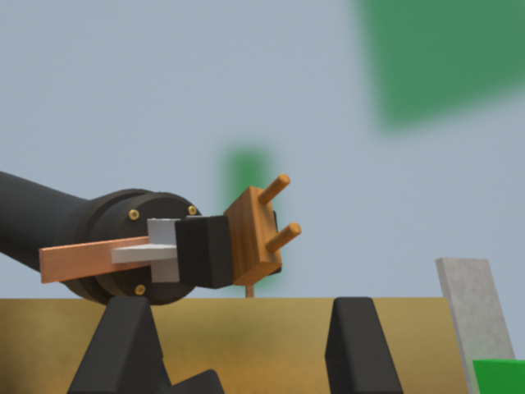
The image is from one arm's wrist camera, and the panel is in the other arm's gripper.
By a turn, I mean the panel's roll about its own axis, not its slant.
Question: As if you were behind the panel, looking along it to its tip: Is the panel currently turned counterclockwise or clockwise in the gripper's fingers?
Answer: Counterclockwise
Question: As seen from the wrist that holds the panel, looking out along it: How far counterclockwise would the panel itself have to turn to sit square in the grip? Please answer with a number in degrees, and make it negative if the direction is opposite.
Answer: -17.0
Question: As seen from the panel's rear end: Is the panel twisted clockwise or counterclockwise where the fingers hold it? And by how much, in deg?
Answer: Counterclockwise, 17.0°
